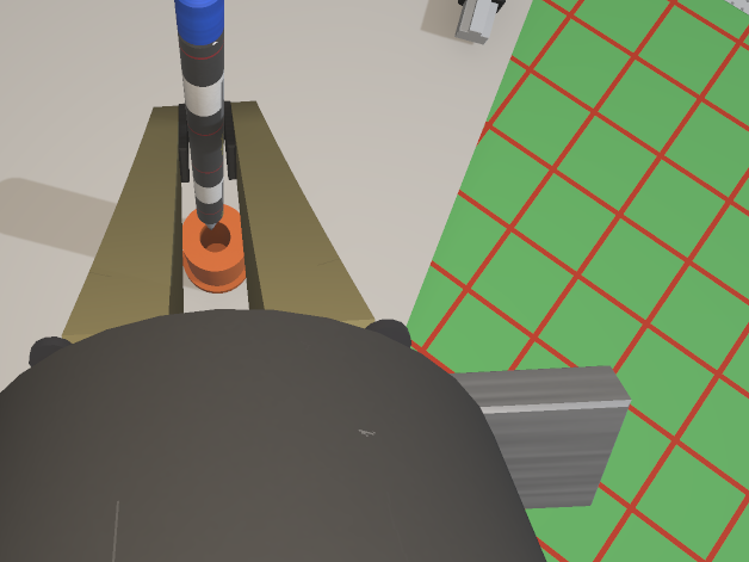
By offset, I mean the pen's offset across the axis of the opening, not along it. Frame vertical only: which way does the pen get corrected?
Toward the bottom
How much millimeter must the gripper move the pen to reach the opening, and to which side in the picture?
1.1 mm to the right
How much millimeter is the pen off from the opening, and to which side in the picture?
1.1 mm to the left
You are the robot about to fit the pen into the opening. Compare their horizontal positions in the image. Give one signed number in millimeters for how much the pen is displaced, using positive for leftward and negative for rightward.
+1.1 mm
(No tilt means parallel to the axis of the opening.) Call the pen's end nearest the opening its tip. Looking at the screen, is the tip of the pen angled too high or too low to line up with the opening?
Too low
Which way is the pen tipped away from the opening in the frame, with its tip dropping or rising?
dropping
